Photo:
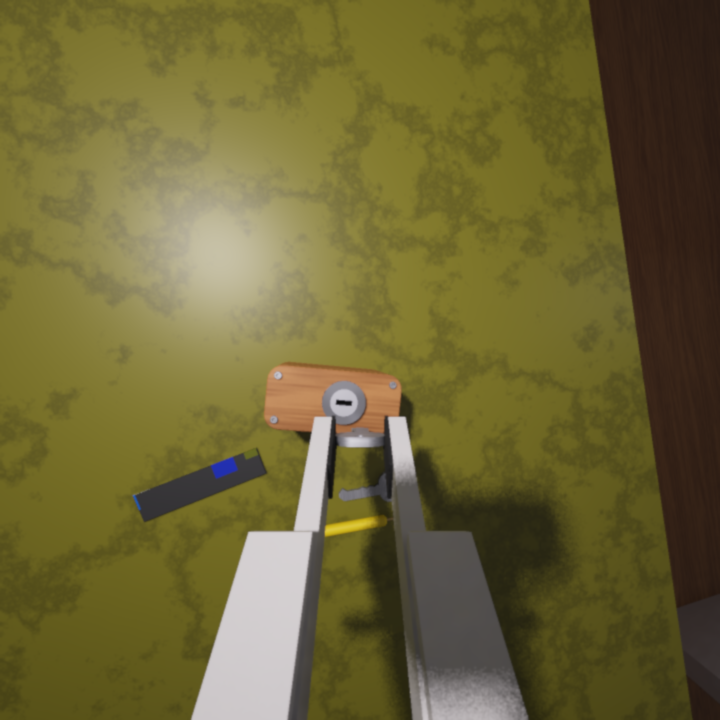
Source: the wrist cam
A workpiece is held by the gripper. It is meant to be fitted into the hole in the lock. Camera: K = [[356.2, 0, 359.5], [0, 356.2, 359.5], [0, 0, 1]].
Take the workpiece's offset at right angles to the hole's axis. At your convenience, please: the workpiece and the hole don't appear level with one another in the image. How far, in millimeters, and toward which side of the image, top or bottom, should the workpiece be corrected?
Toward the top, 14.2 mm
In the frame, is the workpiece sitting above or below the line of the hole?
Below
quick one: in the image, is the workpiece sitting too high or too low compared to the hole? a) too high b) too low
b
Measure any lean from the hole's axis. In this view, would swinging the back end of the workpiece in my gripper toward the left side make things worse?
Yes
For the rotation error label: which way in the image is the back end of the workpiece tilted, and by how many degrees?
Left, 8°
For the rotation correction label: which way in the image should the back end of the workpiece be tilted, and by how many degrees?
Right, 8°
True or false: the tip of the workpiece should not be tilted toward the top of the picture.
False
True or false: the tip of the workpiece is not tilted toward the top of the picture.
True
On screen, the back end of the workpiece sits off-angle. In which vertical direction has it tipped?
Up
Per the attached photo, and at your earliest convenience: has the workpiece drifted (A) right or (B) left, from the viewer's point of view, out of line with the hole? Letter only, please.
A
